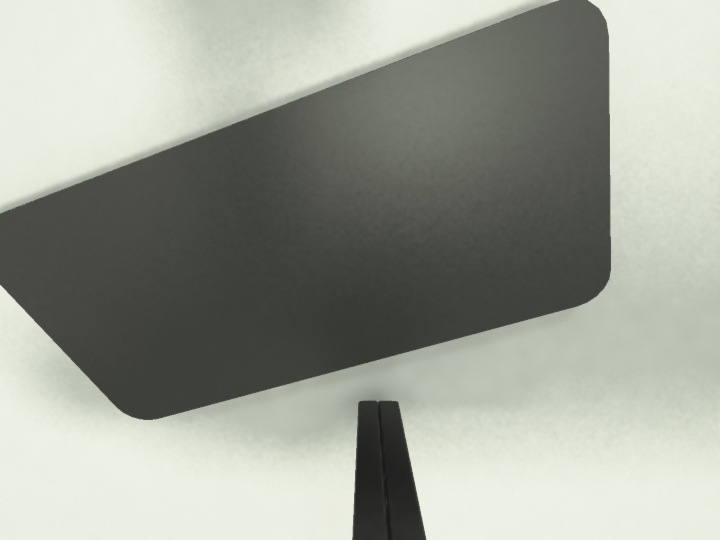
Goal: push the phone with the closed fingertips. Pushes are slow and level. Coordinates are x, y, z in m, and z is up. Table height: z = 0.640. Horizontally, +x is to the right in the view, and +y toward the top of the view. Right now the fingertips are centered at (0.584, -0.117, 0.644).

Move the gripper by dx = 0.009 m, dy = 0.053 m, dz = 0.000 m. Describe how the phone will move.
It slides, and turns counterclockwise by about 25° (seen from above).

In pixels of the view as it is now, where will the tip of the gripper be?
(415, 272)

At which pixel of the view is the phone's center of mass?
(304, 259)

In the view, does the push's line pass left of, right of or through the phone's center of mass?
Right of it

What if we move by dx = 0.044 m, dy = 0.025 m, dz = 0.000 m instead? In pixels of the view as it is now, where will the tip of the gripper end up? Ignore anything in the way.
(528, 355)

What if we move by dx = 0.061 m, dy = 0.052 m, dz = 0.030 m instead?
(717, 350)

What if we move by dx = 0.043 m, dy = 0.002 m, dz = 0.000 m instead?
(508, 408)
